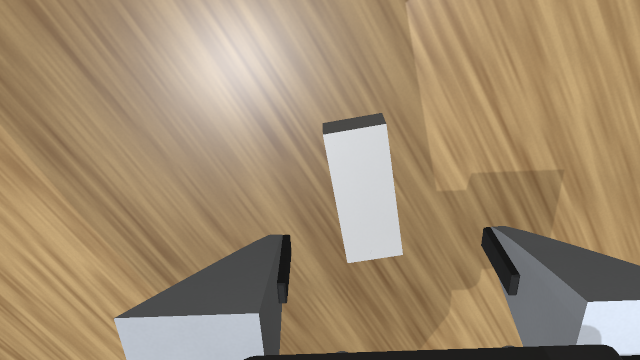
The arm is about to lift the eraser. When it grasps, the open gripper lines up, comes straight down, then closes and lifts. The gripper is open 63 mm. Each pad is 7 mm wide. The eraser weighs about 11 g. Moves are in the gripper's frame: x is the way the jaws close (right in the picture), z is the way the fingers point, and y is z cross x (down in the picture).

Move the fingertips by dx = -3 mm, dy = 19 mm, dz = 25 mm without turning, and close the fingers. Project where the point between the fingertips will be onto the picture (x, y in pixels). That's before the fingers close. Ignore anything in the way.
[369, 245]

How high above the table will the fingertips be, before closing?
6 mm

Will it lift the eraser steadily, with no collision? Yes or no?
Yes

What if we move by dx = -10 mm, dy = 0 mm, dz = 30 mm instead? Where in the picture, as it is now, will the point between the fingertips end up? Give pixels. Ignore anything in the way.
[351, 197]

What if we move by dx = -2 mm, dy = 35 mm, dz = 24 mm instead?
[371, 278]

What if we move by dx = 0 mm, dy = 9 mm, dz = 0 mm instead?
[385, 262]
